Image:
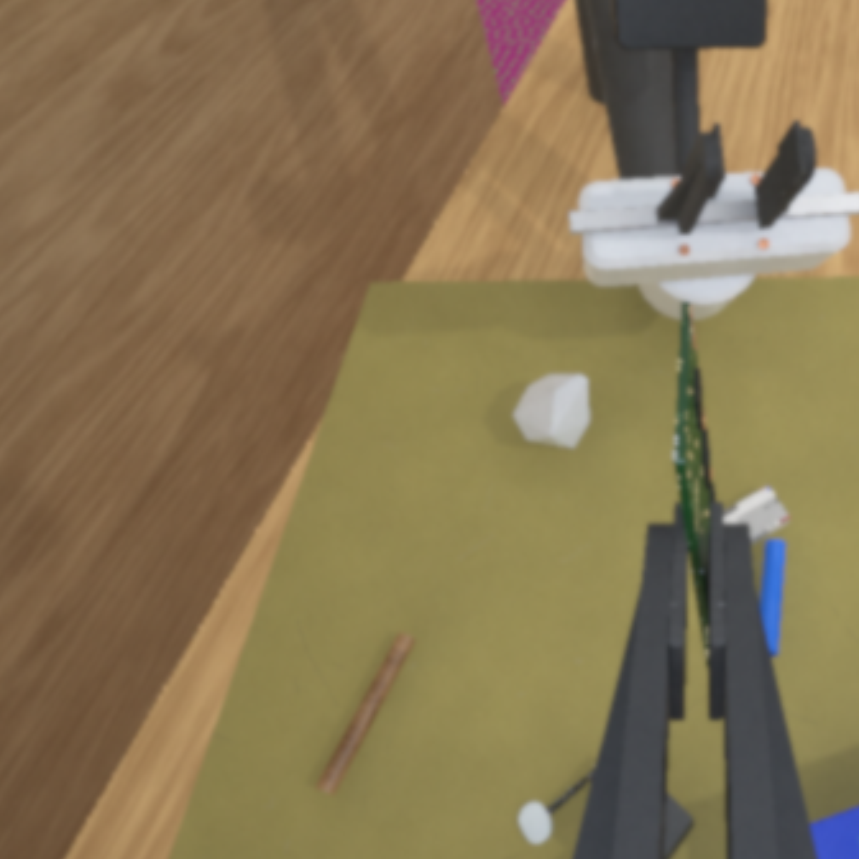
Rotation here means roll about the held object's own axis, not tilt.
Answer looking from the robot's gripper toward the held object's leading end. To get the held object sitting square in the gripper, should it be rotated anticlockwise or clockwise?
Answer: Clockwise
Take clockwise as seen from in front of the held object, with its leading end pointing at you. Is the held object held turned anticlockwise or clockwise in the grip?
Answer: Clockwise
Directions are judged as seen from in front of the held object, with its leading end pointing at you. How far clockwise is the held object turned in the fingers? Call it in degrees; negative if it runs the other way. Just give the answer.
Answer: 6
